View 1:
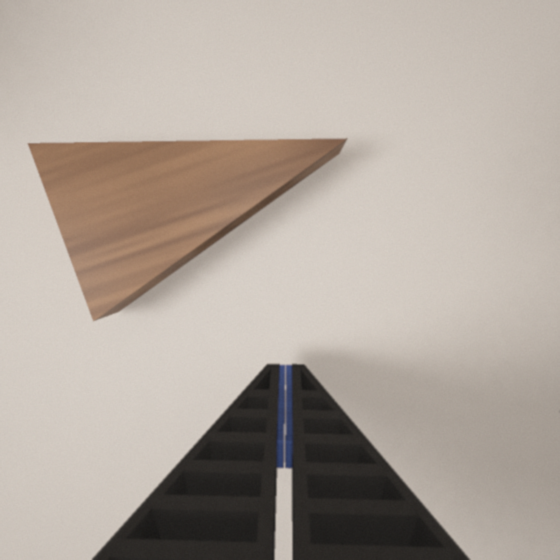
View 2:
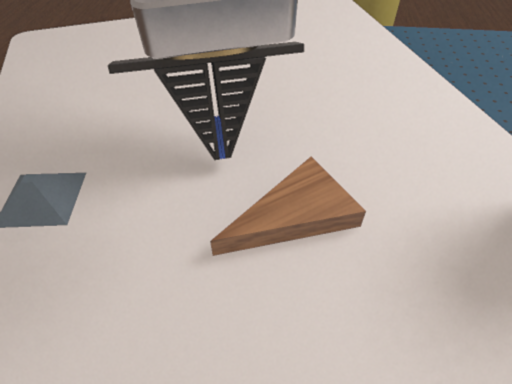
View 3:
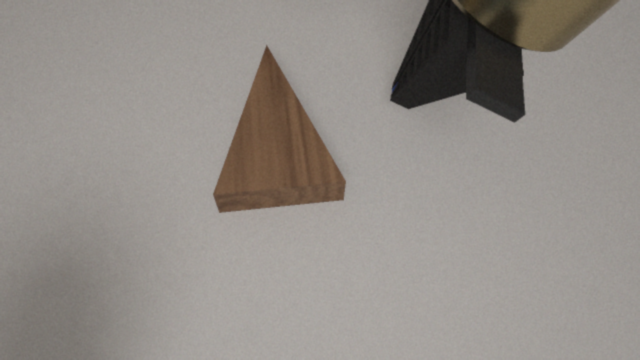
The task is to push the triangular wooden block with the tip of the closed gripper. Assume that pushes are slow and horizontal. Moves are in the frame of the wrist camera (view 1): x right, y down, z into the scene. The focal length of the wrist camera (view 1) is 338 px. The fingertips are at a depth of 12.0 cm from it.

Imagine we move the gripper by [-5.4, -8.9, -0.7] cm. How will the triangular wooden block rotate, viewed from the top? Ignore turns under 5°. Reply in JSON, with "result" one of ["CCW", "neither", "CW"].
{"result": "CCW"}

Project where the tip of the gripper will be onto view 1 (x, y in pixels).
[125, 117]

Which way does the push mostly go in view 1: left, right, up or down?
up

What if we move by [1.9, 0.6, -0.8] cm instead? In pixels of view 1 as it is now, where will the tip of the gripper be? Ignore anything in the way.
[343, 401]

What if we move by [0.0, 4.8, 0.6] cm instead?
[285, 500]

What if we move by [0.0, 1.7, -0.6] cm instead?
[285, 432]
